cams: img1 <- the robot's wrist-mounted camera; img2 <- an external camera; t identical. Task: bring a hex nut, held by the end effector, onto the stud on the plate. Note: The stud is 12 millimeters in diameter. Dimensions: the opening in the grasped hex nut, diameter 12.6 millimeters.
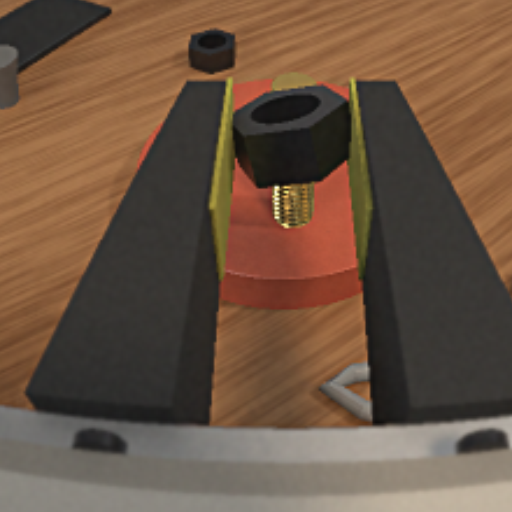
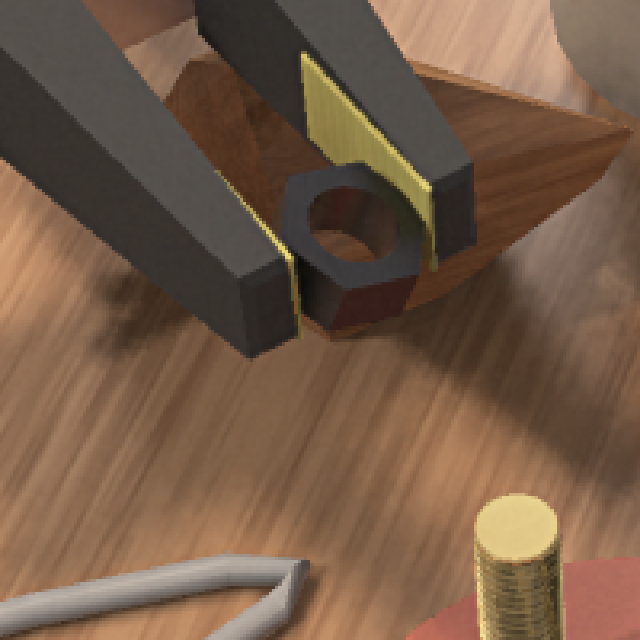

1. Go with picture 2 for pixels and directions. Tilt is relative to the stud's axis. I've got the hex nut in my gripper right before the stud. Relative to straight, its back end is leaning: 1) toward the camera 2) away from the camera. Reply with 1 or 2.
1
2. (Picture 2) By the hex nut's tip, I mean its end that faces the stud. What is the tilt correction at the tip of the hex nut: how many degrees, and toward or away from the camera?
7° toward the camera
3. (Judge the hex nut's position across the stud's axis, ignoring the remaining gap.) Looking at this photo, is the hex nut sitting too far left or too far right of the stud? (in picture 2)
It's sitting too far left.
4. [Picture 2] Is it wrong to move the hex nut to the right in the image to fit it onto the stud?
No
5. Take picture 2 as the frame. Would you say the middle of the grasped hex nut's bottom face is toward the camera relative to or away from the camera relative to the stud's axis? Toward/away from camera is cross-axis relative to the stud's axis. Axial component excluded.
Away
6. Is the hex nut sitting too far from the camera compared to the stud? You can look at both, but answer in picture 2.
Yes
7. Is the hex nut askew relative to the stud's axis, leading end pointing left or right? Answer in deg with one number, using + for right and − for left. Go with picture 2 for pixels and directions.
-18
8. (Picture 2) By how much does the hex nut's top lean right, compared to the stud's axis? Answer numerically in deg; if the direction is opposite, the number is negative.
18
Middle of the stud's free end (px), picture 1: x=294, y=84
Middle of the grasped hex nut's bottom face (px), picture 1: x=297, y=159
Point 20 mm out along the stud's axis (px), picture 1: x=294, y=12
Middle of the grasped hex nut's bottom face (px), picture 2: x=335, y=268
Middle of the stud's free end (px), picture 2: x=516, y=526
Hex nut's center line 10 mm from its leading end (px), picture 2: x=353, y=225
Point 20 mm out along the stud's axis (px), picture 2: x=511, y=430
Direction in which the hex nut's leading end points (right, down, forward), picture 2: [-0.31, 0.52, 0.79]
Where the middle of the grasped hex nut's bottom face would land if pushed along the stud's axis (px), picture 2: x=343, y=331
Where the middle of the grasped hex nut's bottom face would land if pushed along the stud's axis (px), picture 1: x=296, y=210
